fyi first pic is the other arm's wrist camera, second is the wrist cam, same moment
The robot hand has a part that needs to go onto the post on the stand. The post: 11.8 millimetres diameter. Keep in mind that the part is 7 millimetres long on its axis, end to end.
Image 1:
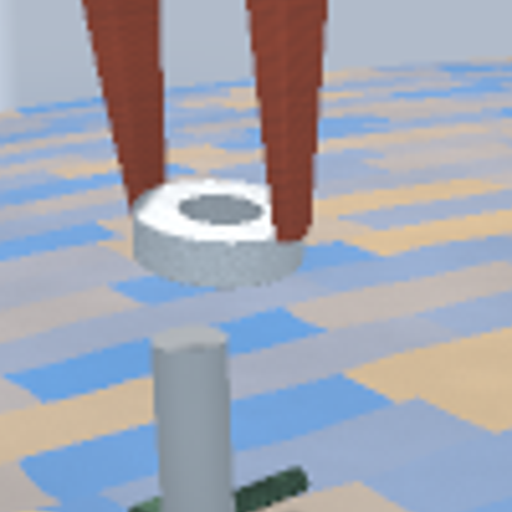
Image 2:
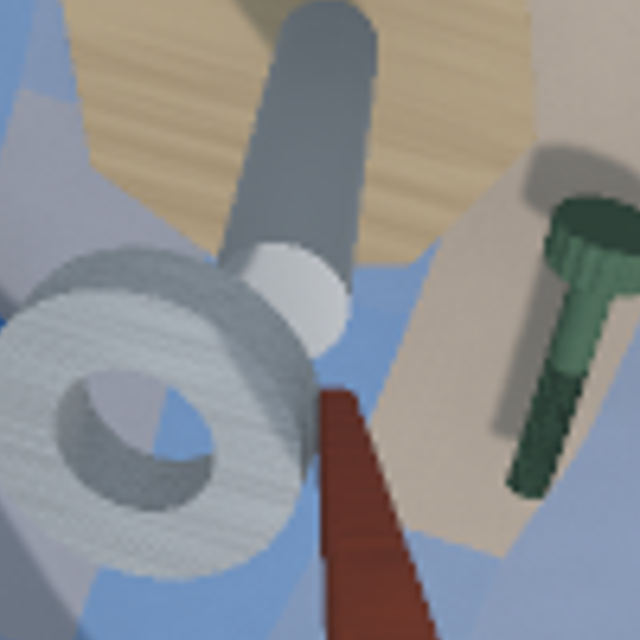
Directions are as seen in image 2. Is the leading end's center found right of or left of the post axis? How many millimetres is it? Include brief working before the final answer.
Leading end at (162, 392), post at (277, 305)
Gap along the axis ≈ 14.5 mm
Pushed straight on, it lands at (191, 293)
Its miss has a component of 86.9 px left
Scale that way ≈ 12.1 px/mm
Offset = 86.9 / 12.1 = 7.2 mm
=> left, 7.2 mm
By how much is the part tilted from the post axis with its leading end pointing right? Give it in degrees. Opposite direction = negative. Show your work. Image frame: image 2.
Leading end at (162, 392)
10 mm back along its center line: (119, 466)
If it were straight, that would be at (139, 473)
The difference has a component of 21.3 px left
At about 14.32 px/mm, that's 21.3 / 14.32 = 1.5 mm
Its tail end leans asin(1.5 / 10) = 9° that way, so its leading end points right
=> 9
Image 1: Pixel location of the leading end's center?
(217, 254)
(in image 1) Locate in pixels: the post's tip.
(188, 338)
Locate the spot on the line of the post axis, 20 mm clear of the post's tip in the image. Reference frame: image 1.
(184, 209)
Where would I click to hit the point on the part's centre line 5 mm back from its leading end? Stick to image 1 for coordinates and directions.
(219, 221)
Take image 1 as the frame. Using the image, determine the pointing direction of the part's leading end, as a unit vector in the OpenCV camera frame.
[-0.14, 0.83, 0.54]
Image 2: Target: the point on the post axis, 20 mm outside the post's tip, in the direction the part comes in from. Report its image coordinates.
(249, 450)
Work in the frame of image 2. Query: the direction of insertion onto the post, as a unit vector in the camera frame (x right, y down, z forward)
[0.11, -0.46, 0.88]
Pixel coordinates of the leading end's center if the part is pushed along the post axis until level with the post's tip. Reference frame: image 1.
(220, 348)
